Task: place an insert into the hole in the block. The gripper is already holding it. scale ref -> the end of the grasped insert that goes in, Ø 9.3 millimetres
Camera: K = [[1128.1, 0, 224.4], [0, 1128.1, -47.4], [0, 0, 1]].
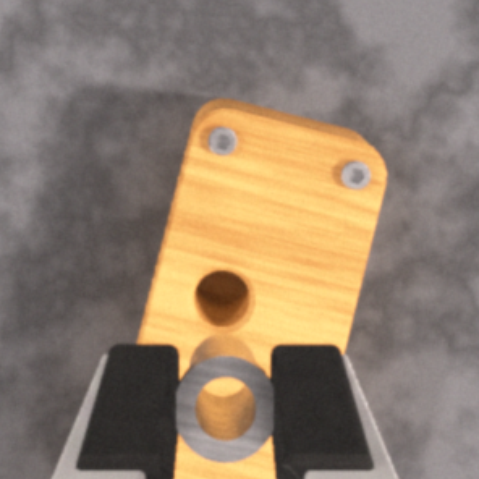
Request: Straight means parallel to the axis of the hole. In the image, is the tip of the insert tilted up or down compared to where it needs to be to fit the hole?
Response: down
